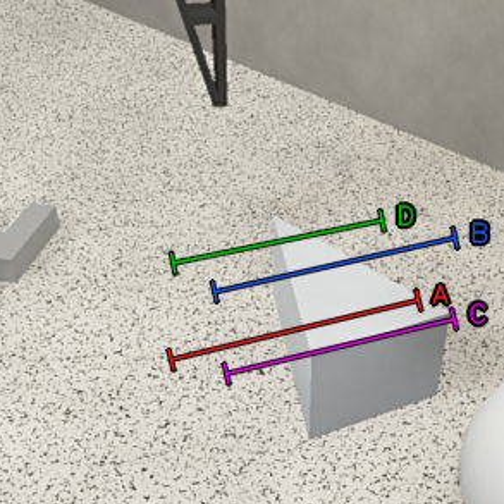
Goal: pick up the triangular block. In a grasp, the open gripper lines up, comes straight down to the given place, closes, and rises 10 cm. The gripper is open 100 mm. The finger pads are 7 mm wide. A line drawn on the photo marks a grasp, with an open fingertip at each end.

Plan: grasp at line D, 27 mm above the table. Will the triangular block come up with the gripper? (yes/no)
yes
